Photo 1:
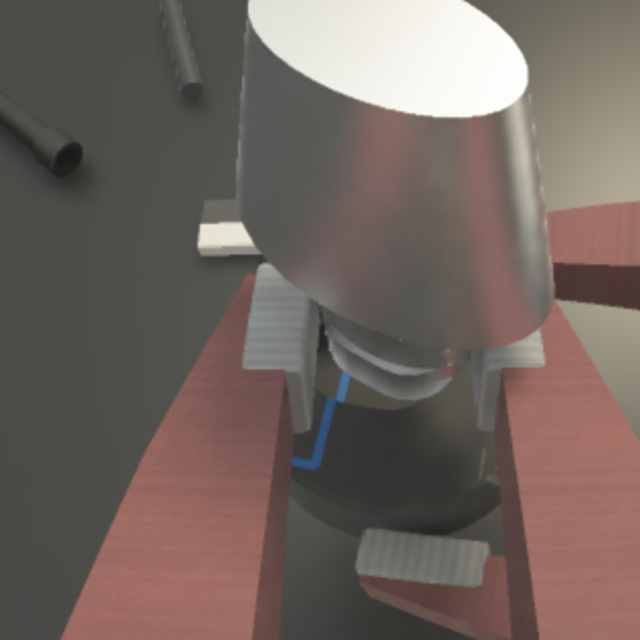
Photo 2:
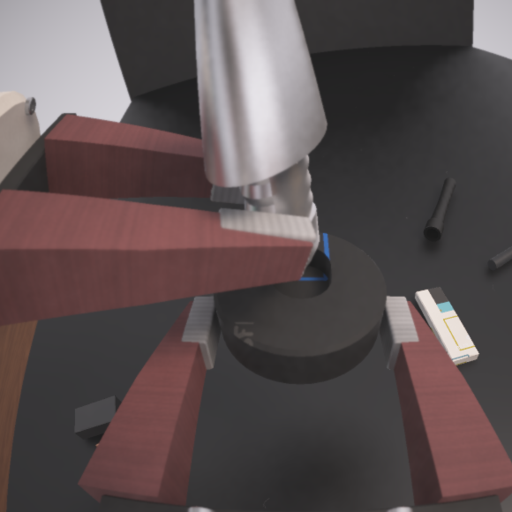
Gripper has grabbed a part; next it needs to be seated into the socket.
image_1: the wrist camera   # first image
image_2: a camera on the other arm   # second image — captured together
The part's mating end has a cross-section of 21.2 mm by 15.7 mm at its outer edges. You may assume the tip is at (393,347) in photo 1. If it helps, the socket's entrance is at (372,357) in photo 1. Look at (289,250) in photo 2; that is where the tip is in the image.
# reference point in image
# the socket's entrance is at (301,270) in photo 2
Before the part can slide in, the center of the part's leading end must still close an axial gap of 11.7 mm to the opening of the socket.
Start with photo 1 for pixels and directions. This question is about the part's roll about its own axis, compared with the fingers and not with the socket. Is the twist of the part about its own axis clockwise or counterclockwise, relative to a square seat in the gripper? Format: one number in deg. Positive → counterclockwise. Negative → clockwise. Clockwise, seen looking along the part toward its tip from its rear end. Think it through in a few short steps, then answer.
Across its tip, its midline runs from (339,318) to (449,376)
Square in the fingers, that would run from (330,347) to (456,346)
So it's rolled about 31° clockwise
So: -31

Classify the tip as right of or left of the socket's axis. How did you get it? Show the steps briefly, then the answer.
Tip at (393,347), socket at (372,357)
Gap along the axis ≈ 11.7 mm
Pushed straight in, it lands at (393,380)
Its miss has a component of 20.2 px right
Scale that way ≈ 5.87 px/mm
Offset = 20.2 / 5.87 = 3.4 mm
So: Right

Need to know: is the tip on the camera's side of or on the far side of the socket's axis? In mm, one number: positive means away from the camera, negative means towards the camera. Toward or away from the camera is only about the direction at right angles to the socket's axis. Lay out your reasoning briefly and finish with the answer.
Photo 1: tip at (393,347), socket at (372,357)
Photo 2: tip at (289,250), socket at (301,270)
Let g be the gap along the axis, d the offset away from photo 1's camera, and s the offset to the right in photo 1
s ≈ 3.4 mm
In photo 1 it looks 1.5 mm out along the axis: 0.47 g + 0.88 d - 0.02 s = 1.5
In photo 2 it looks 5.6 mm out along the axis: 0.73 g + 0.15 d - 0.66 s = 5.6
Solving: g = 11.7 mm, d = -4.4 mm
So: -4.4

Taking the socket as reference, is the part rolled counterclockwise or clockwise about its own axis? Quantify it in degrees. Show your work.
Across its tip, its midline runs from (339,318) to (449,376)
Matched to the socket, that would run from (331,336) to (456,357)
So it's rolled about 19° clockwise
So: 19 deg clockwise

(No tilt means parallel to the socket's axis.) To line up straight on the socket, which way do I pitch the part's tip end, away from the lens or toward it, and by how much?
Toward the lens, 6°

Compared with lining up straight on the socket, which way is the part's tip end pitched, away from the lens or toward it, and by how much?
Away from the lens, 6°
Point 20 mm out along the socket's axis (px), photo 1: (369,295)
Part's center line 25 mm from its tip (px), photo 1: (390,272)
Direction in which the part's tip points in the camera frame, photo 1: [0.02, 0.44, 0.90]
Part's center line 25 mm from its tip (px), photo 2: (276,174)
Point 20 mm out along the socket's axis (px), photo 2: (301,218)
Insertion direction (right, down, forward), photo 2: [0.00, 0.64, 0.77]
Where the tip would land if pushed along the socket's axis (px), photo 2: (289,280)

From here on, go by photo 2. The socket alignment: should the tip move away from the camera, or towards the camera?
Away
